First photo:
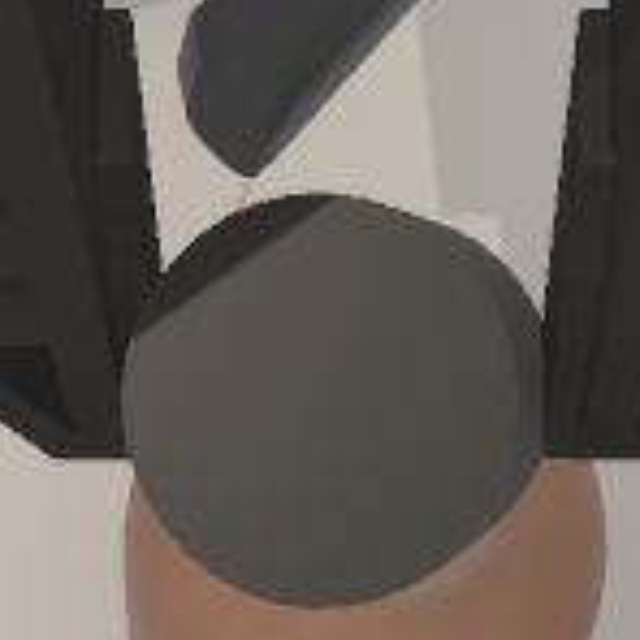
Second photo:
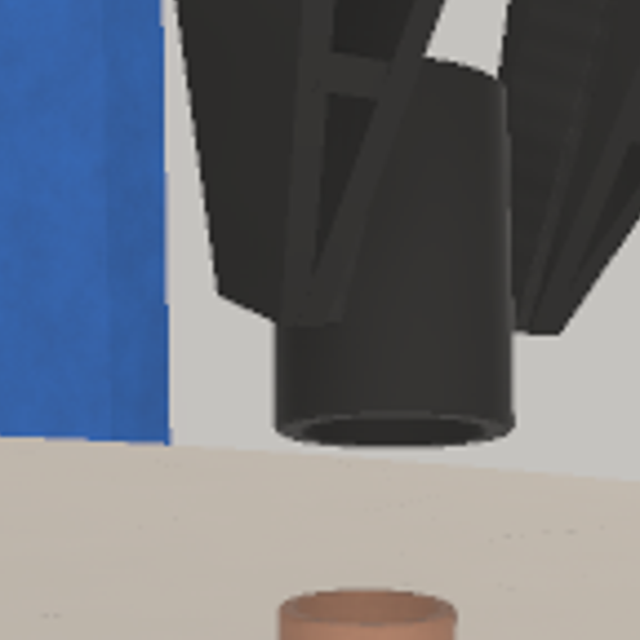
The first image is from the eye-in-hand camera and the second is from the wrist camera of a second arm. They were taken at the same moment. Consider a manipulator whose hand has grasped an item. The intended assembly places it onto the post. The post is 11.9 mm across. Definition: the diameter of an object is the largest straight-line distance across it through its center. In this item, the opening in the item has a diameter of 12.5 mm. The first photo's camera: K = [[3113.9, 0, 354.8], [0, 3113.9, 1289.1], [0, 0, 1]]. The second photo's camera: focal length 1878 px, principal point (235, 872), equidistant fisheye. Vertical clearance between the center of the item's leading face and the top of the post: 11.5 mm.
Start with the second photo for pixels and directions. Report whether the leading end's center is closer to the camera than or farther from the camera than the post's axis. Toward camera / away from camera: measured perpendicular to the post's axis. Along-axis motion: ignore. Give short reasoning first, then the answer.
Leading end at (394, 431), post at (367, 606)
Gap along the axis ≈ 11.5 mm
Pushed straight on, it lands at (392, 600)
Its miss has a component of 6.3 px farther from the camera
Scale that way ≈ 3.15 px/mm
Offset = 6.3 / 3.15 = 2.0 mm
Final answer: farther

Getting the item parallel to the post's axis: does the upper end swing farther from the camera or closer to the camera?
closer
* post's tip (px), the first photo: (421, 434)
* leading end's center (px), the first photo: (386, 393)
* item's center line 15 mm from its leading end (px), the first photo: (346, 400)
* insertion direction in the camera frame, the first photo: [-0.06, -0.09, 0.99]
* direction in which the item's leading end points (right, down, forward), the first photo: [0.12, -0.29, 0.95]
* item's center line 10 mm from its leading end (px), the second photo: (392, 286)
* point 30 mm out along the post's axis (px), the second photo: (367, 153)
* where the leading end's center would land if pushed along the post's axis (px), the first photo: (369, 437)

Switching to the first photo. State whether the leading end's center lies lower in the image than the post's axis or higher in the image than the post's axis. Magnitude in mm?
0.2 mm lower

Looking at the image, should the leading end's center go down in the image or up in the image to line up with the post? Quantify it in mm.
0.2 mm up
